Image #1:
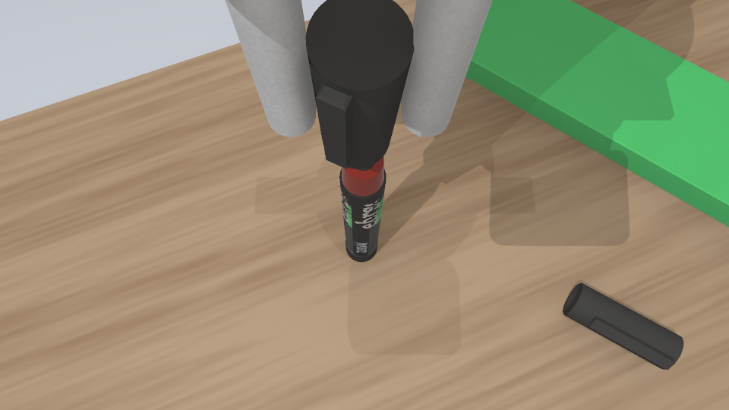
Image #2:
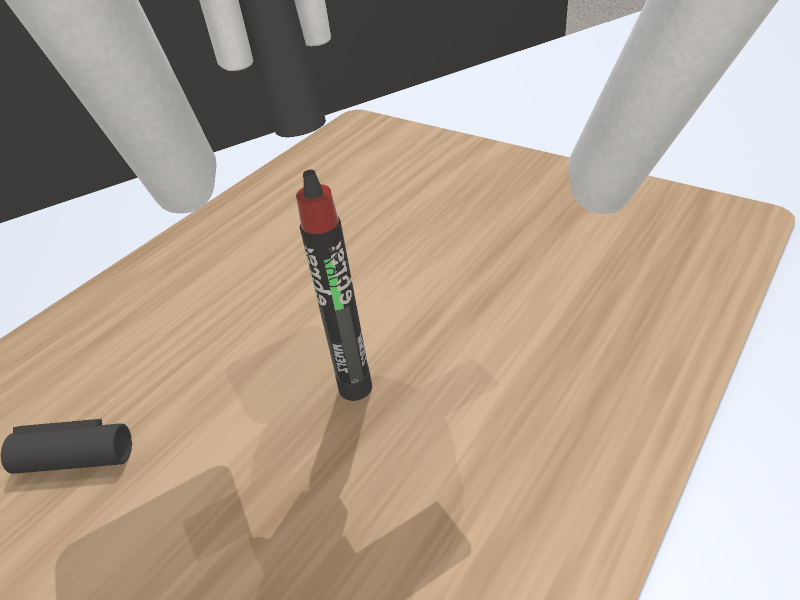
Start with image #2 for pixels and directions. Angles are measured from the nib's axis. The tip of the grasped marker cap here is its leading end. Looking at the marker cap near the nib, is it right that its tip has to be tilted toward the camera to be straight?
No
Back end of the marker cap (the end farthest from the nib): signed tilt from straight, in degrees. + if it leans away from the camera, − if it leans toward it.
8°
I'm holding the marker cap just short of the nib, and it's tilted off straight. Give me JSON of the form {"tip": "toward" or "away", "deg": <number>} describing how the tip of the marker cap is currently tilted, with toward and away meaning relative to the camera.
{"tip": "toward", "deg": 8}
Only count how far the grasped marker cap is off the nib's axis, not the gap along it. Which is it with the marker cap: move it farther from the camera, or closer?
Move it closer to the camera, 3.6 mm.
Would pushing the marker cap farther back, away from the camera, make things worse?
Yes
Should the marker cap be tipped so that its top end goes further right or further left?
right
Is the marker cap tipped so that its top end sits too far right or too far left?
left
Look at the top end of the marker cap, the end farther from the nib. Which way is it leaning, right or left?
Left
